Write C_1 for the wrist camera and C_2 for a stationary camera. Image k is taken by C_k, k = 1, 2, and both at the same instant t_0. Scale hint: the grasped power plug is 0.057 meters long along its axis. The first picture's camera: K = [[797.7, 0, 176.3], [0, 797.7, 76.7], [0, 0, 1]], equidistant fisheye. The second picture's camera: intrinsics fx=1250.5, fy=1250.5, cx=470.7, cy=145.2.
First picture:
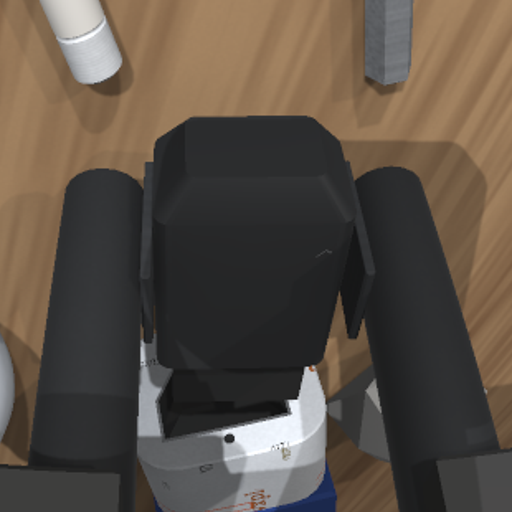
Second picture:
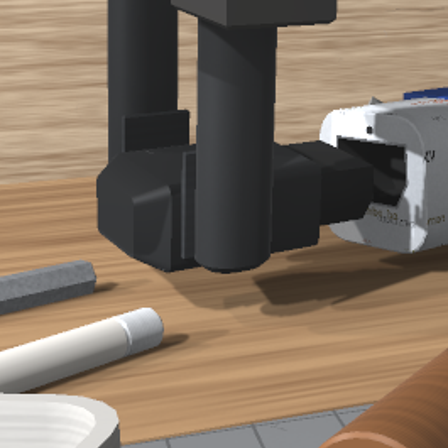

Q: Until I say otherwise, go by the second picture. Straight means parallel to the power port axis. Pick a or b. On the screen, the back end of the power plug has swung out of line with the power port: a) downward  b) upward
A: b
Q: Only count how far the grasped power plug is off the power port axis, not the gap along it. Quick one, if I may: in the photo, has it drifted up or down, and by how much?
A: Down, 0.8 mm
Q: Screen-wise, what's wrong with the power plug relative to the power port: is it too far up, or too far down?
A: It's too far down on the screen.
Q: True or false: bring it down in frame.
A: False
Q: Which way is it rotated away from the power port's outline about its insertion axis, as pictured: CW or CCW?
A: CW
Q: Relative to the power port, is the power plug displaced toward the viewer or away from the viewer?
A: Away from the viewer
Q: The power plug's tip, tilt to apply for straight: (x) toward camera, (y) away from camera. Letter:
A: y
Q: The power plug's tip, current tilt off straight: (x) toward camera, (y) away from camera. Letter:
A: x
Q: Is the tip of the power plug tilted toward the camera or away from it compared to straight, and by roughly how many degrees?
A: Toward the camera, 8°
